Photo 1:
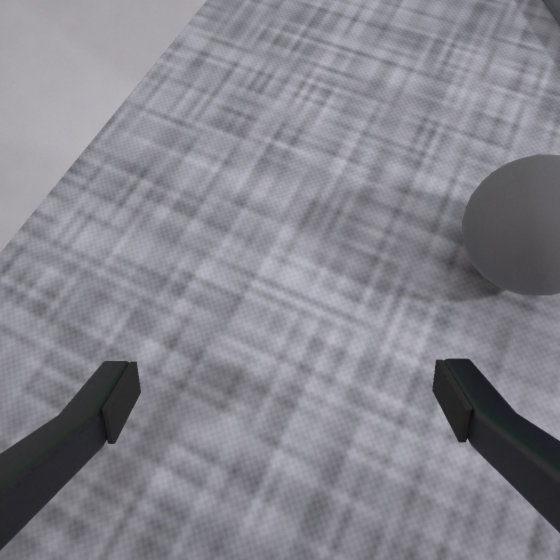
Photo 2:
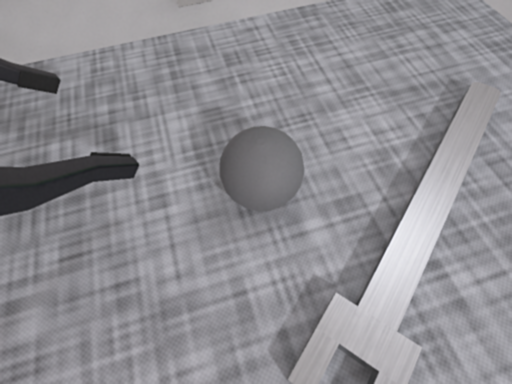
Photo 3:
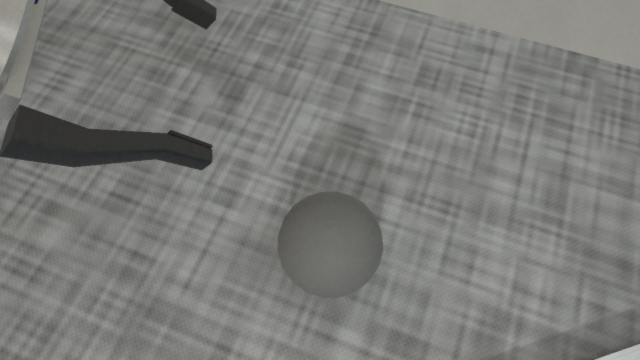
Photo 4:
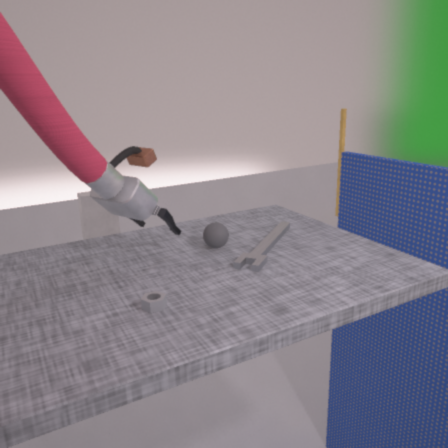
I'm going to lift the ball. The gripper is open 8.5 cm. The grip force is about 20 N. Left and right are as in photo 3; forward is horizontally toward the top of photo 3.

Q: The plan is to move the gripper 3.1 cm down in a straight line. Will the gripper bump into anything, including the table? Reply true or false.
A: false
